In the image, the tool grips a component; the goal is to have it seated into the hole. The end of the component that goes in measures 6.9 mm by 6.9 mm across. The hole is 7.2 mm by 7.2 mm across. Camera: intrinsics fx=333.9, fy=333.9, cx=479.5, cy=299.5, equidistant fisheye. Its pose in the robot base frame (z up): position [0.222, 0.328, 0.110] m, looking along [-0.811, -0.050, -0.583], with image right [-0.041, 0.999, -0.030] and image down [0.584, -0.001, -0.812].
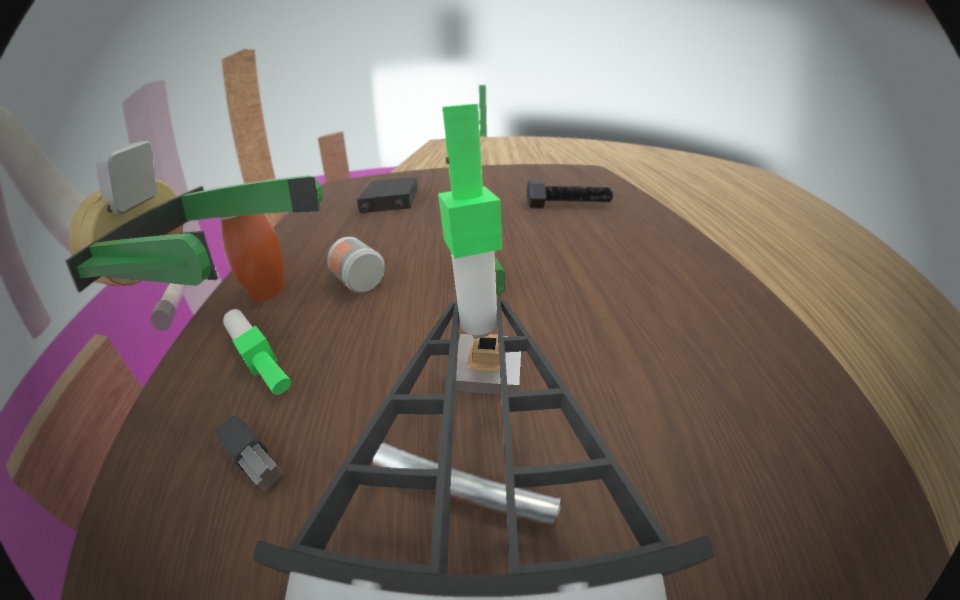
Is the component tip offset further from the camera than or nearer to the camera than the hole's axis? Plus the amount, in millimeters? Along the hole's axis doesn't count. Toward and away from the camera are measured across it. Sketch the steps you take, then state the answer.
Tip at (479, 333), hole at (487, 343)
Gap along the axis ≈ 6.8 mm
Pushed straight in, it lands at (480, 345)
Its miss has a component of 2.2 px nearer to the camera
Scale that way ≈ 1.66 px/mm
Offset = 2.2 / 1.66 = 1.3 mm
So: nearer, 1.3 mm

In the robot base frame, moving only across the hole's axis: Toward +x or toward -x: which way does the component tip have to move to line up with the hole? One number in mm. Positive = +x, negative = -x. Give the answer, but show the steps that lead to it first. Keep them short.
Move to the right ≈ 3.0 mm, along [-0.05, 1.00, 0.00]
Move further from the camera ≈ 1.3 mm, along [-1.00, -0.05, 0.00]
x: 3.0 × -0.05 + 1.3 × -1.0 = -1.5 mm
So: -1.5

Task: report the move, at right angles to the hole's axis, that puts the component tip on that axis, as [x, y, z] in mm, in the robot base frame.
[-1.5, 2.9, 0.0]

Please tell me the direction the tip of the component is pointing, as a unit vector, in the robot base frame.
[-0.01, 0.03, -1.00]

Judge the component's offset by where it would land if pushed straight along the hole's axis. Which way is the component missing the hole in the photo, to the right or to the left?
It's missing it to the left.

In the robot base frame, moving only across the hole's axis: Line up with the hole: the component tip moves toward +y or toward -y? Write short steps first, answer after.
Move to the right ≈ 3.0 mm, along [-0.05, 1.00, 0.00]
Move further from the camera ≈ 1.3 mm, along [-1.00, -0.05, 0.00]
y: 3.0 × 1.0 + 1.3 × -0.05 = 2.9 mm
So: +y

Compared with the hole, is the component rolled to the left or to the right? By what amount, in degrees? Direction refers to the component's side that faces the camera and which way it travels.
right, 24 deg

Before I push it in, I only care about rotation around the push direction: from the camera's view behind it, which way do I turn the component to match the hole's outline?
Clockwise

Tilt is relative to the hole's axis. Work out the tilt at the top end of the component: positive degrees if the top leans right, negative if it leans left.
-2°

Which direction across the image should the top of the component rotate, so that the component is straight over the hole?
Right

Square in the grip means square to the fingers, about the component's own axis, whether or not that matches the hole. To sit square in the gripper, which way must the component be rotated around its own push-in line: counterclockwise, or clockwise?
It must be rotated clockwise, by 17 degrees.

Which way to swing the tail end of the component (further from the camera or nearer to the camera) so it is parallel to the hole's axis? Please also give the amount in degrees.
further, 1 deg

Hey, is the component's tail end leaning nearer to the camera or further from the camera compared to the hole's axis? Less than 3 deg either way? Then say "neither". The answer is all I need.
neither

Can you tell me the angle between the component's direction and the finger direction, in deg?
90 deg

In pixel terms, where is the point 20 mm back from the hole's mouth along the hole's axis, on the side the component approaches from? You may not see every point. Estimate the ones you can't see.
(486, 304)

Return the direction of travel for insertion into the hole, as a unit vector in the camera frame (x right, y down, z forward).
[0.03, 0.81, 0.58]

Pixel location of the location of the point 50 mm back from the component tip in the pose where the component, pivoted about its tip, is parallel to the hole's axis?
(474, 213)

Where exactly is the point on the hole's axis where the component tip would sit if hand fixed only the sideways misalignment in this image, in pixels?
(487, 330)
